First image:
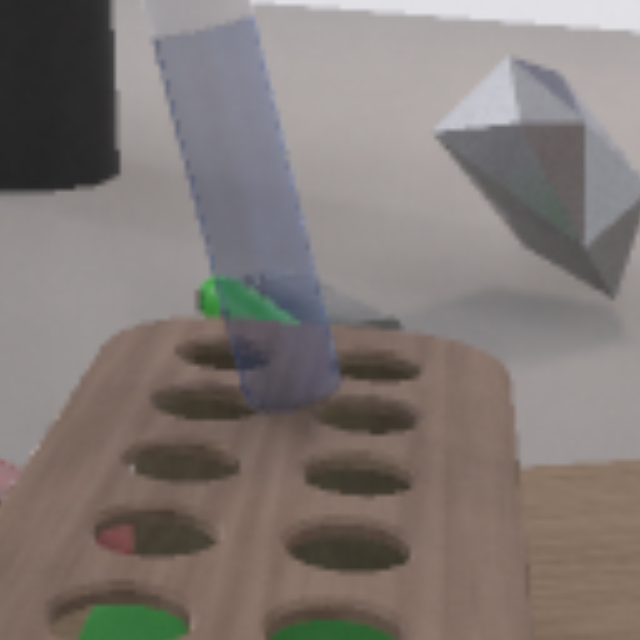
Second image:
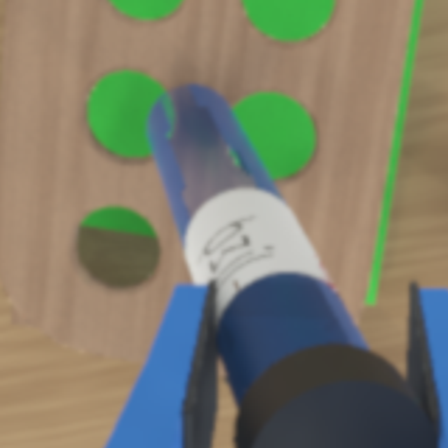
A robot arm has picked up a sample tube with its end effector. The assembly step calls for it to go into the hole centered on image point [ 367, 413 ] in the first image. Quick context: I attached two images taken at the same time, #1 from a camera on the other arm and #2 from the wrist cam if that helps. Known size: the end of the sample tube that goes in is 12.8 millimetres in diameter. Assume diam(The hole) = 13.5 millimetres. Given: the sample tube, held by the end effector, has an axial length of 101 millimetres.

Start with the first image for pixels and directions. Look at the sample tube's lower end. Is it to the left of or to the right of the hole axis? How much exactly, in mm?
9.5 mm left

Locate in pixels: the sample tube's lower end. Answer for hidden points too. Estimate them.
(295, 396)

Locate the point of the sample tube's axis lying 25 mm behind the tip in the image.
(250, 214)

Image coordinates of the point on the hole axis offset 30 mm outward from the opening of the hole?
(385, 191)

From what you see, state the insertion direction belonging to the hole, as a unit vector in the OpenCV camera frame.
[-0.09, 0.97, 0.22]

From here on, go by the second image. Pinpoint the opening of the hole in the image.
(128, 116)

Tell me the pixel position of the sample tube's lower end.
(190, 125)

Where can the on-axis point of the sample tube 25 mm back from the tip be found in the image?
(213, 177)

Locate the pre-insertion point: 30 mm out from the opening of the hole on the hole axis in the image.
(75, 170)

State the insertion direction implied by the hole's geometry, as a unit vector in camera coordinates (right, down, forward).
[0.12, -0.31, 0.94]

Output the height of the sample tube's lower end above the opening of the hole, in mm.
1.8

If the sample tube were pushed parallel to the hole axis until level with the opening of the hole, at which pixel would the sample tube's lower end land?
(192, 122)

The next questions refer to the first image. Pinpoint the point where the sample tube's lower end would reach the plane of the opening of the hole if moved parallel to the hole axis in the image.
(294, 409)

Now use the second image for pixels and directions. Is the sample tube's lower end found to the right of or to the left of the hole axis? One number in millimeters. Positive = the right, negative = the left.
9.5

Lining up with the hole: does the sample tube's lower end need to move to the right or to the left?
Left

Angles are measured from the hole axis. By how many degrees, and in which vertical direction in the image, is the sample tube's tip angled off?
2° up

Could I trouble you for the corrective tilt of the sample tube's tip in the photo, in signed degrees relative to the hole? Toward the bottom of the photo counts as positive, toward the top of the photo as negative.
+2°
